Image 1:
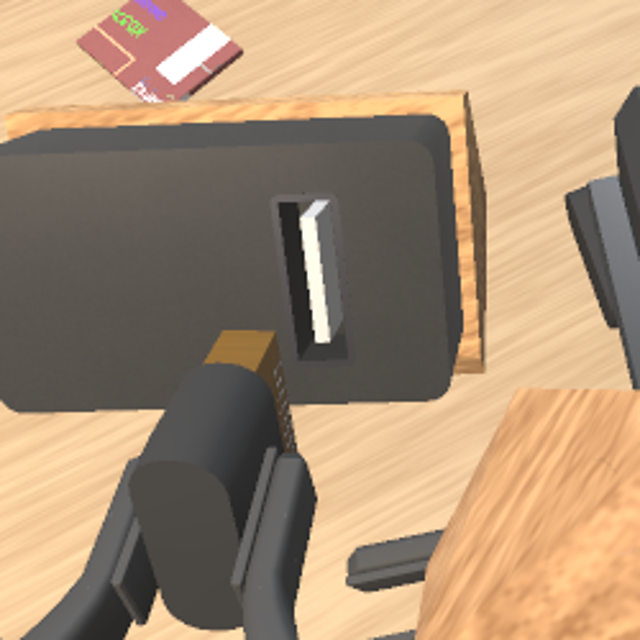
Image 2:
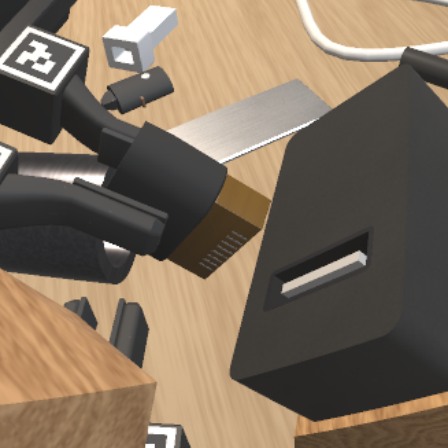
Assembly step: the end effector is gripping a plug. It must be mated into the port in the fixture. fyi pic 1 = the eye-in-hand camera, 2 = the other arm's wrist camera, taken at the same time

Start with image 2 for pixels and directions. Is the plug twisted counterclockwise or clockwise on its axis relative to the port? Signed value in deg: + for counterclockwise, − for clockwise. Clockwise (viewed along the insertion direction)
-2

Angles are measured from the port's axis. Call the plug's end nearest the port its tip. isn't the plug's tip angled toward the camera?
yes

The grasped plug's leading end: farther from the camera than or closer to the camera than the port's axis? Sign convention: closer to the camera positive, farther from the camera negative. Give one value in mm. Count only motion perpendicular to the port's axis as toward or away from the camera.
-15.5

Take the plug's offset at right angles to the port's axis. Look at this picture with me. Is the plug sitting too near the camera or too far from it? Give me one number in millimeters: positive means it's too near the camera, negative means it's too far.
-15.5 mm

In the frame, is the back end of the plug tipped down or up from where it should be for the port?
down

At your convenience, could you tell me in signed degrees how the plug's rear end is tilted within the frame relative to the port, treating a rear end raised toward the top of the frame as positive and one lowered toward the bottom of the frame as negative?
-6°

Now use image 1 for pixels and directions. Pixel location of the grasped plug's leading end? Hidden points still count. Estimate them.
(264, 401)

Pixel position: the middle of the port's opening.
(314, 283)

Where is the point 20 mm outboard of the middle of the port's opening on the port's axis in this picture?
(277, 334)

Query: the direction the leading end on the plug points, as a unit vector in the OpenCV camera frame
[0.04, -0.50, 0.87]

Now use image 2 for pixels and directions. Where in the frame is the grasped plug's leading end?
(236, 242)

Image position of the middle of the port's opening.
(315, 271)

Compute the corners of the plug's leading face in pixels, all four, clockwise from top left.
(215, 253), (271, 200), (262, 229), (205, 280)

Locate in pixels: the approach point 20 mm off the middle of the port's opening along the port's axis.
(238, 213)

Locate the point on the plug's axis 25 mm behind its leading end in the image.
(131, 182)

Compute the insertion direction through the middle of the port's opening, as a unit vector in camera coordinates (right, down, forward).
[0.70, 0.57, 0.42]

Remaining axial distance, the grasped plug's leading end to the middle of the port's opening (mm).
10.1 mm

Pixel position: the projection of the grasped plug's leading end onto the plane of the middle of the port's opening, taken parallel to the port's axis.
(270, 267)

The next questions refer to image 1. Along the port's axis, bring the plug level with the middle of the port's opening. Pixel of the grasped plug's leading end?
(282, 371)
